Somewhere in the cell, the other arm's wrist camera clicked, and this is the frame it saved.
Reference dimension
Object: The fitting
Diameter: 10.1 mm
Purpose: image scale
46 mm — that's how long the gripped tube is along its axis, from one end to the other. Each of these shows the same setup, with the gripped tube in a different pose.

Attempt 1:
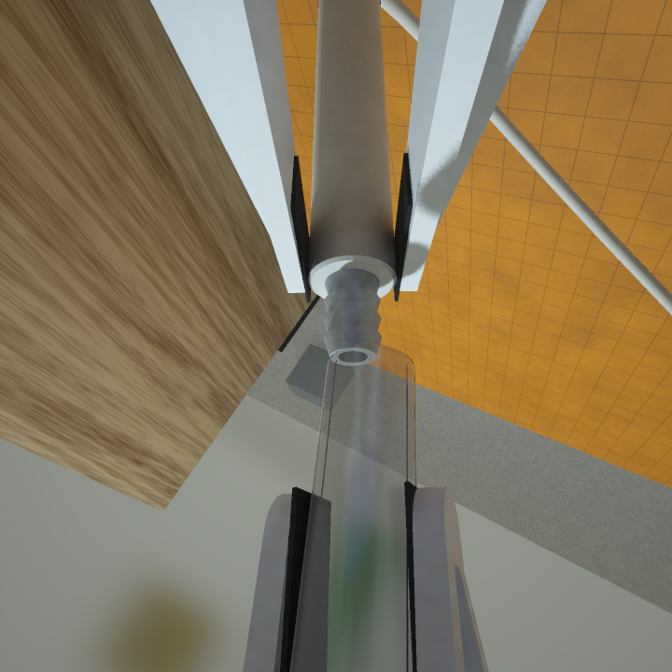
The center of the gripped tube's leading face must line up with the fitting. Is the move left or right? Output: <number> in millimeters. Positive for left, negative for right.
2.8
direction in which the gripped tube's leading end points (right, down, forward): [0.09, -0.80, 0.60]
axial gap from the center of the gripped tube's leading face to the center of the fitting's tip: 6.0 mm

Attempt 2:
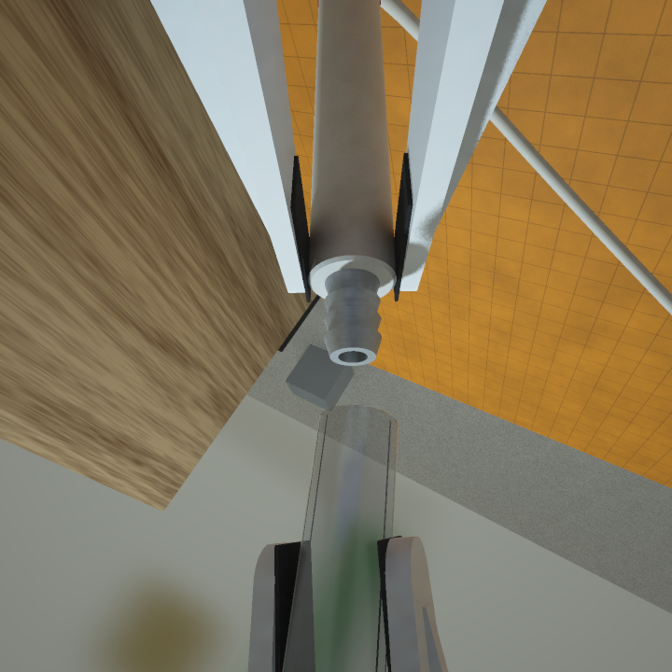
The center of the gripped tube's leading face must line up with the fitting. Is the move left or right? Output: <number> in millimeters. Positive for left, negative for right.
0.8
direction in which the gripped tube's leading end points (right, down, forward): [0.12, -0.83, 0.54]
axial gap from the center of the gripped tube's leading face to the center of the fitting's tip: 10.7 mm

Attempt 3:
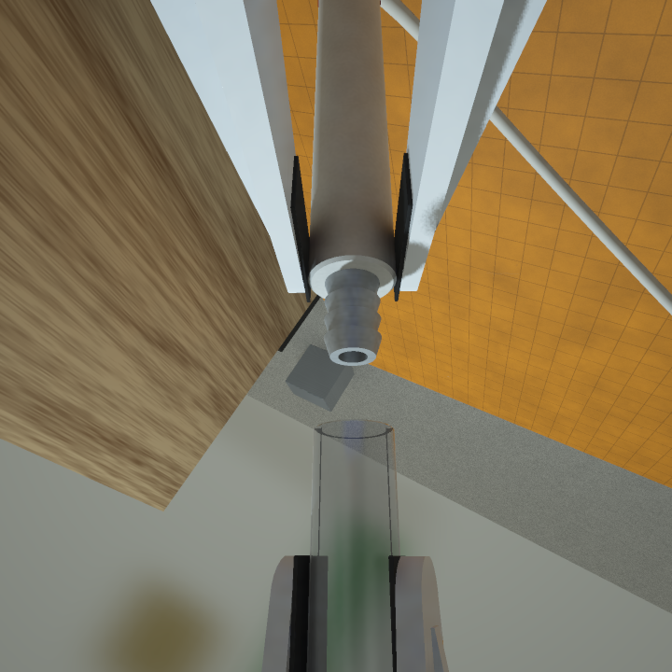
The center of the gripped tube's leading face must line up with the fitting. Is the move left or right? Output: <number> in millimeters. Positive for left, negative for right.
0.0
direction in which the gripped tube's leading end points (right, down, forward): [0.01, -0.90, 0.44]
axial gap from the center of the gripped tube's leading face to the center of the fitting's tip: 12.5 mm

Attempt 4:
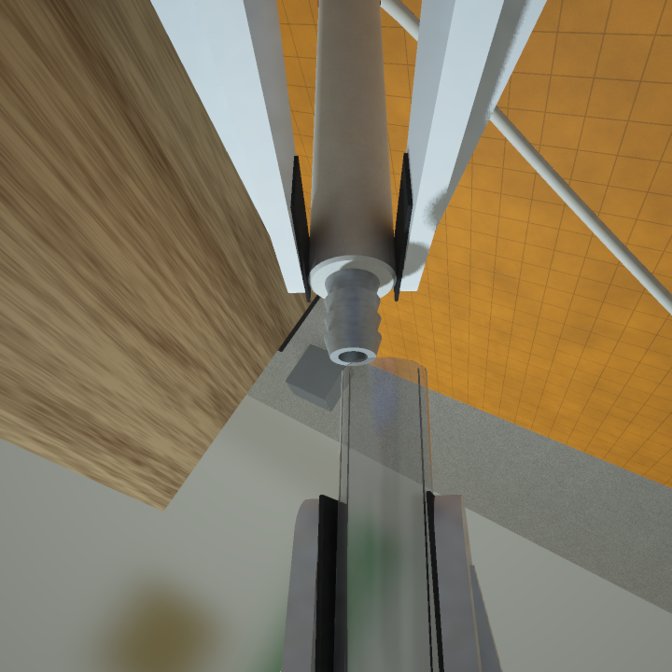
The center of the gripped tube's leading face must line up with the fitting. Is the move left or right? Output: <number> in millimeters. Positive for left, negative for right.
4.9
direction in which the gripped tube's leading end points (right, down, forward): [0.03, -0.91, 0.41]
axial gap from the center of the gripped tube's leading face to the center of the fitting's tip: 5.5 mm

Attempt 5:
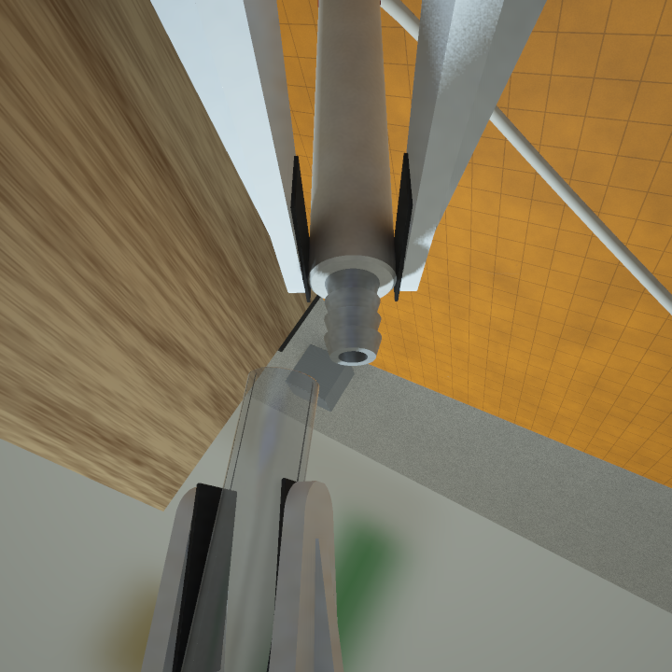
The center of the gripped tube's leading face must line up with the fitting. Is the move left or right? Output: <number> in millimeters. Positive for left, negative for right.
-11.9
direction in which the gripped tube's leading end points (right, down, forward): [0.12, -0.88, 0.45]
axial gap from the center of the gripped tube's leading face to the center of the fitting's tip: 2.4 mm

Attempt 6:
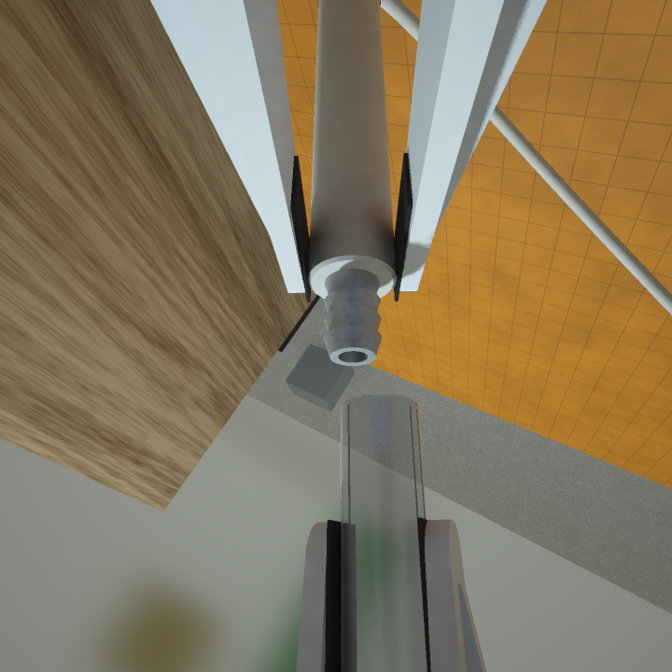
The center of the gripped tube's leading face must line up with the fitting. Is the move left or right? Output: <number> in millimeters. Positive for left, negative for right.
4.2
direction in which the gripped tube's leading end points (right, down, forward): [0.00, -0.90, 0.43]
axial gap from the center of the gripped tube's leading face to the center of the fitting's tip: 7.8 mm

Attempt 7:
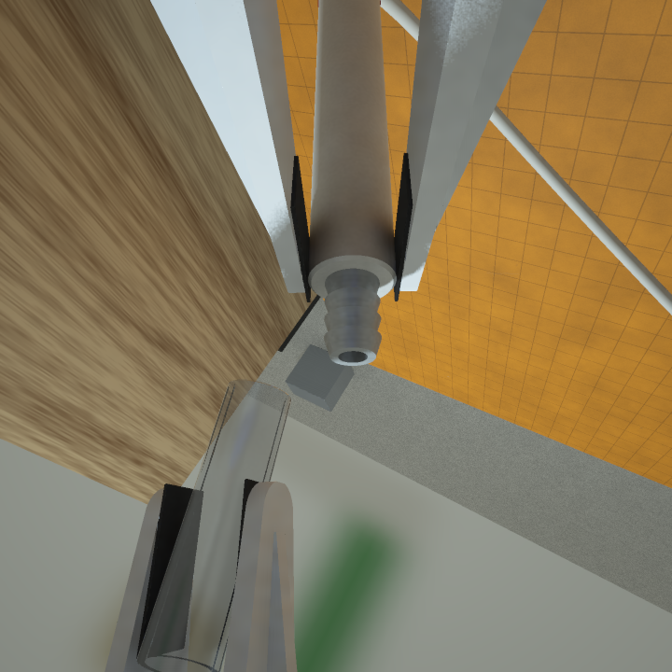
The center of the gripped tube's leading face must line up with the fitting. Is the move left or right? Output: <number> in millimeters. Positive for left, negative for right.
-16.6
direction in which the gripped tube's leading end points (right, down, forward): [0.20, -0.87, 0.44]
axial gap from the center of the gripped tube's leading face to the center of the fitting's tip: 1.4 mm

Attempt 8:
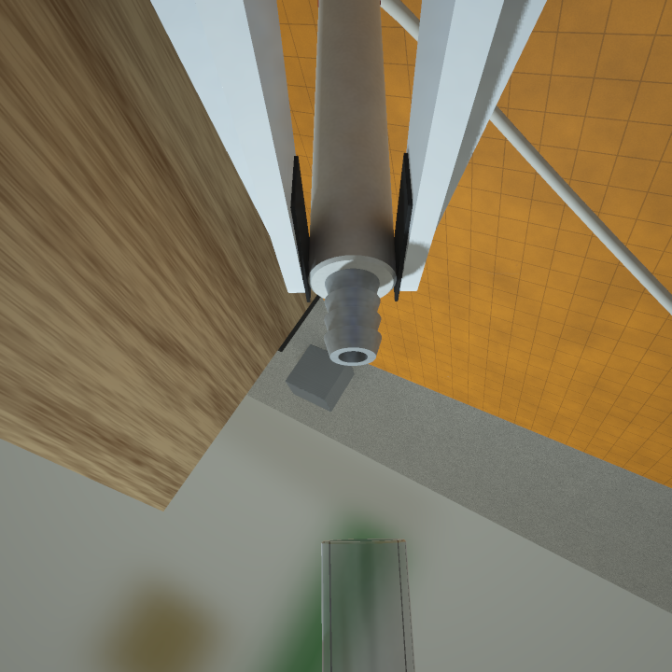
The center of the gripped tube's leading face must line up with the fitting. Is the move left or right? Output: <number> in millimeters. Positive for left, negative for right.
1.3
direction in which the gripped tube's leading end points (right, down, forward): [-0.02, -0.93, 0.38]
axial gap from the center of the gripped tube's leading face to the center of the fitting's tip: 28.3 mm
